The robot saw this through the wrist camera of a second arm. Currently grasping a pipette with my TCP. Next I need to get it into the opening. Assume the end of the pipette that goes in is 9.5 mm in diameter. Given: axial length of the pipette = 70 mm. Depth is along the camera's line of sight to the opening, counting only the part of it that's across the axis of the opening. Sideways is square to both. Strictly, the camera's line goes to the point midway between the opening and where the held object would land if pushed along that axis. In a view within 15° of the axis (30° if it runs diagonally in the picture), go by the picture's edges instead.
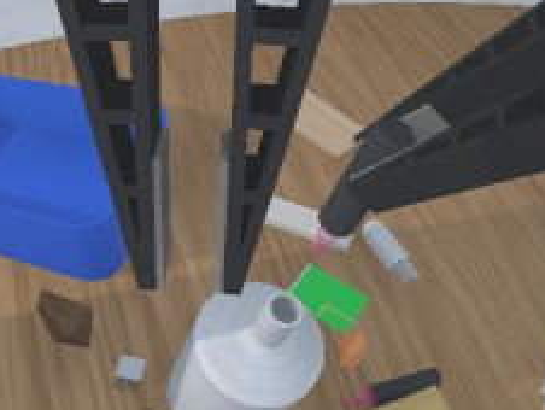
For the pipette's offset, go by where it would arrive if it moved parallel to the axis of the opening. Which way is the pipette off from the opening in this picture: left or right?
left

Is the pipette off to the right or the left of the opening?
It's off to the left.
